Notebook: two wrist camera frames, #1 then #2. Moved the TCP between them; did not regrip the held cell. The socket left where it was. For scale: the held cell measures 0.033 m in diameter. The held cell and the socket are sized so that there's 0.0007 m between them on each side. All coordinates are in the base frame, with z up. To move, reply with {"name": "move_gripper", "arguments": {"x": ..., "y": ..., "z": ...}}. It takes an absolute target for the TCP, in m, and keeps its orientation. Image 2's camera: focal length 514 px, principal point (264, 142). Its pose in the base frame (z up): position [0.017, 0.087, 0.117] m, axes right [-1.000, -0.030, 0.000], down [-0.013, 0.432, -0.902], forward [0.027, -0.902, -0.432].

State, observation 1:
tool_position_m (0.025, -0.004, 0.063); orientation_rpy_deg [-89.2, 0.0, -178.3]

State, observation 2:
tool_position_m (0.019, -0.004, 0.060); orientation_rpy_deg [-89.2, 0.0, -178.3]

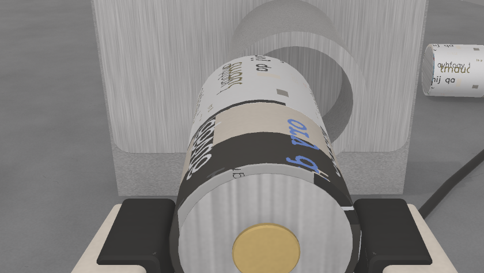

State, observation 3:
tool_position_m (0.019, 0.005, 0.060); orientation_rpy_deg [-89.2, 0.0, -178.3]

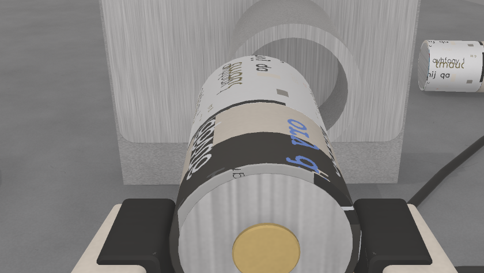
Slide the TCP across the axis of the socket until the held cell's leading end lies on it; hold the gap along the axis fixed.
{"name": "move_gripper", "arguments": {"x": 0.008, "y": 0.005, "z": 0.060}}
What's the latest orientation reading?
[-89.2, 0.0, -178.3]
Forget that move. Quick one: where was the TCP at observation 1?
(0.025, -0.004, 0.063)
